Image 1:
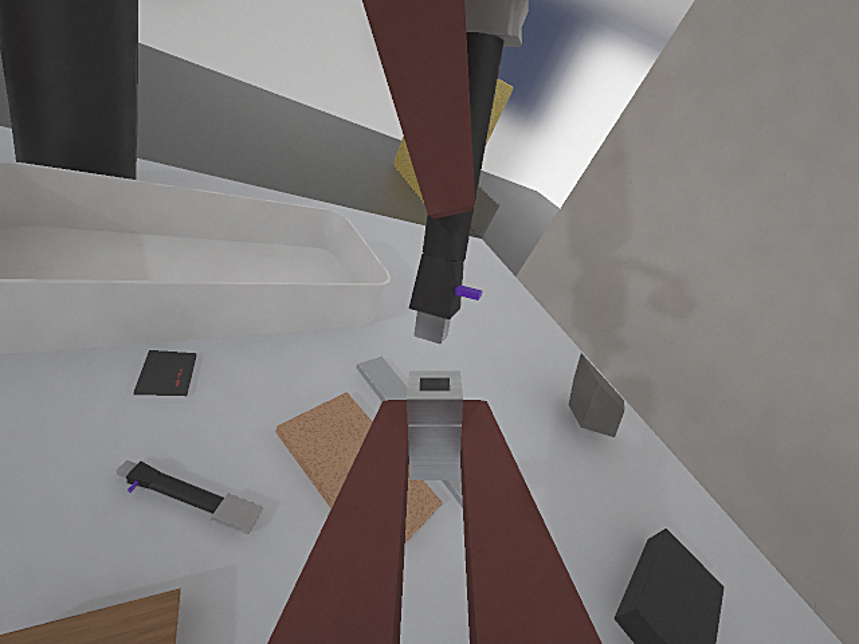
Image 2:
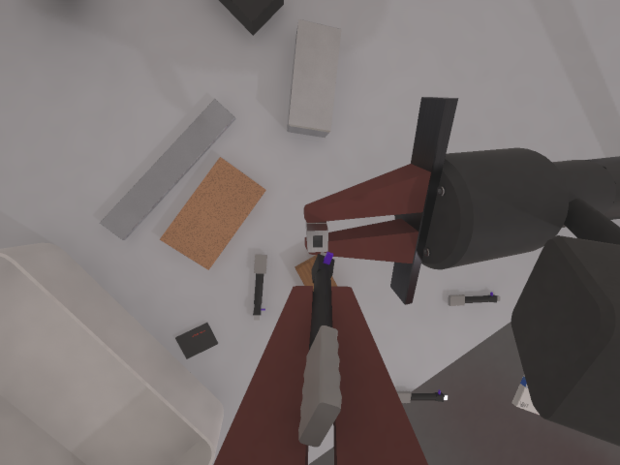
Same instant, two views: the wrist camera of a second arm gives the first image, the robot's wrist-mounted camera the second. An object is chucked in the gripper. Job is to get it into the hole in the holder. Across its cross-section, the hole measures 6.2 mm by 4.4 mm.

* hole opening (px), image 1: [434, 383]
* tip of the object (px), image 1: [430, 337]
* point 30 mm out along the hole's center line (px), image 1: [434, 241]
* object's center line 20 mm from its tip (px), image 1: [447, 230]
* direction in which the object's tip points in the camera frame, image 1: [-0.14, 0.92, 0.36]
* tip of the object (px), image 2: [323, 258]
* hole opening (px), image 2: [317, 241]
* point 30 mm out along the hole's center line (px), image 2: [324, 286]
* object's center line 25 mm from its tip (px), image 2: [322, 293]
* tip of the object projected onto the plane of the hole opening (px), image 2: [320, 242]
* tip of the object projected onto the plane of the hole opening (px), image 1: [431, 387]

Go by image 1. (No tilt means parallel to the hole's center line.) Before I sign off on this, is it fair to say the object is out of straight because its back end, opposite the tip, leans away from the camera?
Yes

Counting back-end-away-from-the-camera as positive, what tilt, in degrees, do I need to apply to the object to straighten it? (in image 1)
-6 degrees

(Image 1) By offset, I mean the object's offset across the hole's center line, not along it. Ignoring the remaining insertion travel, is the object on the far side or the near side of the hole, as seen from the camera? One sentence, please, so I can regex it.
It is on the near side.

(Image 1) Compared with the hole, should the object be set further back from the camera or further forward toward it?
Further back

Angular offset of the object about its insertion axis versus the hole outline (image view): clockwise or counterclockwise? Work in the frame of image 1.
clockwise

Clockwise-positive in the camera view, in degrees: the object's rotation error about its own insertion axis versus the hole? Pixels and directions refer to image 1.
21°

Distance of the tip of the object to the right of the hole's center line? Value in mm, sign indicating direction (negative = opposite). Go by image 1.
-0.7

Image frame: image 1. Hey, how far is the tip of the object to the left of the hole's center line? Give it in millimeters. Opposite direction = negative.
+0.7

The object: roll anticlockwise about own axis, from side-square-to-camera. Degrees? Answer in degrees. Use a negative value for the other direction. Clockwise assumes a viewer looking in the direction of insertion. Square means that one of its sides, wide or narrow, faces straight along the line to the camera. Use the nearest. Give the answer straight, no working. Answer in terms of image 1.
-17

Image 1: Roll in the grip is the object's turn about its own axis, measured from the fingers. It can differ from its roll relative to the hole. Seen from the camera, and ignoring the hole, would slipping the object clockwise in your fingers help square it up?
No

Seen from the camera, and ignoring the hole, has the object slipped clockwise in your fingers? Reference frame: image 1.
Yes

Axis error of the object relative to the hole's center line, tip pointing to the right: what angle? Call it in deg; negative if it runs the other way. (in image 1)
-8

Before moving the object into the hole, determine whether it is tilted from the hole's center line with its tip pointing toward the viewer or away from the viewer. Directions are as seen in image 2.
away
